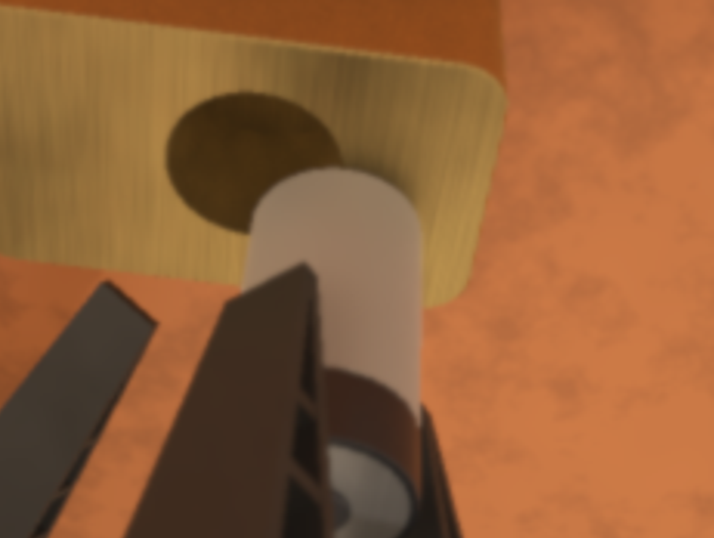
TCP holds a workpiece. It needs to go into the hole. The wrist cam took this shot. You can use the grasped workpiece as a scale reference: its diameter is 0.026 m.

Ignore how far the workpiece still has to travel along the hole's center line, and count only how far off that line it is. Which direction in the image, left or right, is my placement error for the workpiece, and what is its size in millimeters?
Right, 13.9 mm
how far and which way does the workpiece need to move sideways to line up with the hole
13.9 mm left
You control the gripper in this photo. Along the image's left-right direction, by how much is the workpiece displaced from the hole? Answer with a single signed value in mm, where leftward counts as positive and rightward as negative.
-13.9 mm
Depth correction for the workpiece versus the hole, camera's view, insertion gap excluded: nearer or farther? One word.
nearer
